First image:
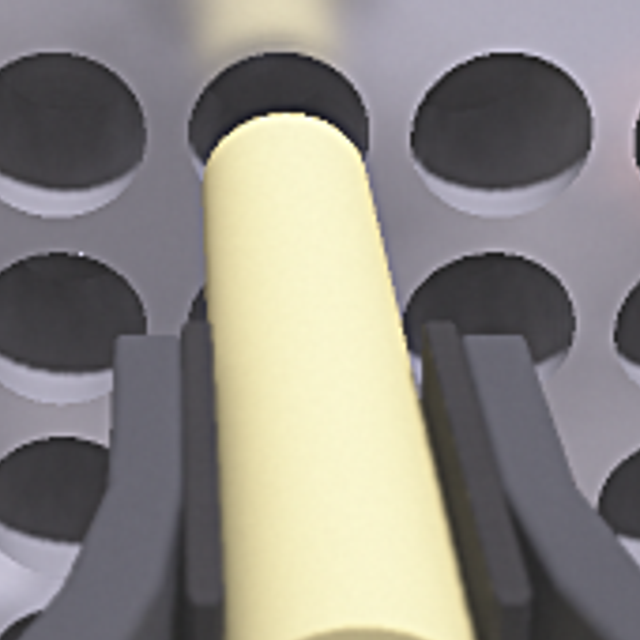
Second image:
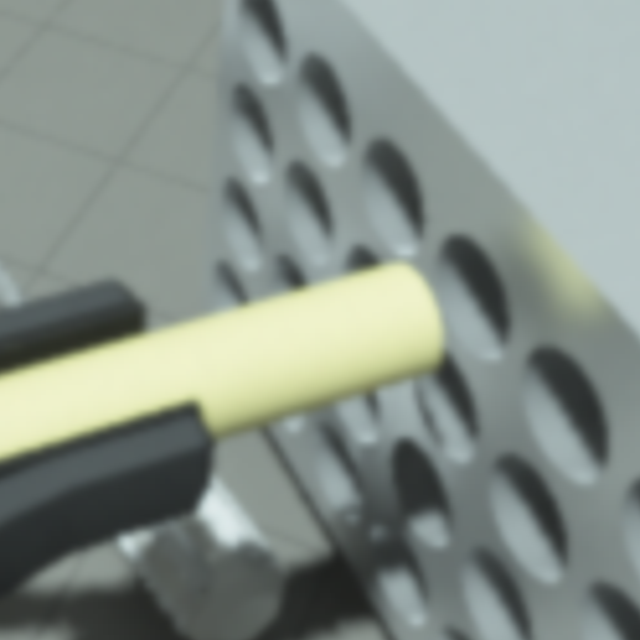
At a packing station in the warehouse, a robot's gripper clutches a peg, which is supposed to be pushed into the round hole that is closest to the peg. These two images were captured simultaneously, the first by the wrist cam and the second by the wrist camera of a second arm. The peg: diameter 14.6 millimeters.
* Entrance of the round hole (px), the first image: (278, 135)
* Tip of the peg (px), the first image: (284, 189)
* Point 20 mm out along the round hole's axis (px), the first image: (293, 242)
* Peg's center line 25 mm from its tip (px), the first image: (305, 344)
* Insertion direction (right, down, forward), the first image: [0.00, -0.34, 0.94]
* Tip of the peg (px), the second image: (410, 319)
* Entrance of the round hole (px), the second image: (471, 296)
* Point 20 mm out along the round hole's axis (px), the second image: (336, 337)
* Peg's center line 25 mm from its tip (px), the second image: (235, 372)
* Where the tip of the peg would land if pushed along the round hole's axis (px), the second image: (470, 301)
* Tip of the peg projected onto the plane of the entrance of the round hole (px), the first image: (278, 144)

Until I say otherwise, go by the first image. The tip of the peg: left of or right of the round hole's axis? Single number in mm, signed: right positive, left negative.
0
